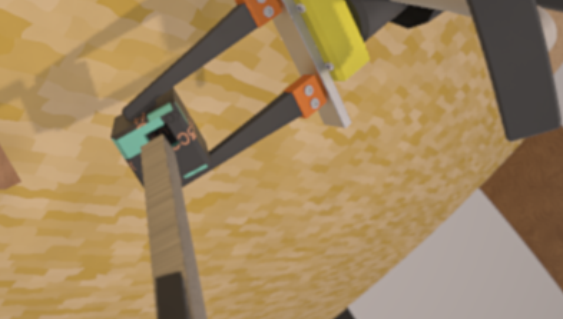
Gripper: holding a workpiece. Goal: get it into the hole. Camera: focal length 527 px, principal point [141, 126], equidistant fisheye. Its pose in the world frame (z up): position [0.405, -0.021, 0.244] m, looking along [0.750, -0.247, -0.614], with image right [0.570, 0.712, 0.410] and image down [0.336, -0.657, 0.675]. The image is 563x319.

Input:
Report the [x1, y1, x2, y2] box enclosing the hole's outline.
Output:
[143, 122, 180, 156]

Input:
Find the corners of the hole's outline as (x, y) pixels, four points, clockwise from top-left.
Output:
[143, 135], [166, 122], [180, 144], [156, 156]

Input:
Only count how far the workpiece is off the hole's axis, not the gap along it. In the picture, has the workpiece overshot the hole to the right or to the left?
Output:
It has overshot to the left.

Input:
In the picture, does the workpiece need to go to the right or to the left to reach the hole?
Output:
It needs to go to the right.

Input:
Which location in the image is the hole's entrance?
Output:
[161, 139]

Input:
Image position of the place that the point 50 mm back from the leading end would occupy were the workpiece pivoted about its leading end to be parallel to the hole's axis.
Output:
[159, 214]

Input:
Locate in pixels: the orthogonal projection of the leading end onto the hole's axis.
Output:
[162, 166]

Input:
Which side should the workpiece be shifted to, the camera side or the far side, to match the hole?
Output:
The far side, 7 mm.

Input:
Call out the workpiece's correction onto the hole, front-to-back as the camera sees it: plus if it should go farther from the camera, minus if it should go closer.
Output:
+7 mm

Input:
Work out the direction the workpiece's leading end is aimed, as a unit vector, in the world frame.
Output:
[0.49, 0.05, -0.87]

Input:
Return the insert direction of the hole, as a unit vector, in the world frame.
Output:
[0.61, 0.00, -0.79]

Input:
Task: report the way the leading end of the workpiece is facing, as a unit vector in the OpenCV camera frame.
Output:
[-0.04, -0.45, 0.89]

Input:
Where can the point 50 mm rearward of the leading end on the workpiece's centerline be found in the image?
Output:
[169, 232]

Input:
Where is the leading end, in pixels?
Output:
[157, 150]

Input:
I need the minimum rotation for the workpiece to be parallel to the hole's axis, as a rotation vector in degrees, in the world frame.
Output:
[-2, -8, -2]

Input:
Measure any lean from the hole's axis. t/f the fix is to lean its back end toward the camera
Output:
true

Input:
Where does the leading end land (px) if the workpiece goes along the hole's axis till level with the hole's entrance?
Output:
[157, 125]

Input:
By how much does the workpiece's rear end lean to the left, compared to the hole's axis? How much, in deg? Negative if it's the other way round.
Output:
-3

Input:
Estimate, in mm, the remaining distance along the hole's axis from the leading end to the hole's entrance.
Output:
29 mm

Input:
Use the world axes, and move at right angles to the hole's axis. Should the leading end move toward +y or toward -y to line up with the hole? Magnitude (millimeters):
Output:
-y, 3 mm

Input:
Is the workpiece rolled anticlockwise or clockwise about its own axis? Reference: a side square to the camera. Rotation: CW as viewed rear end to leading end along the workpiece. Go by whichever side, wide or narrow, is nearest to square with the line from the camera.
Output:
anticlockwise
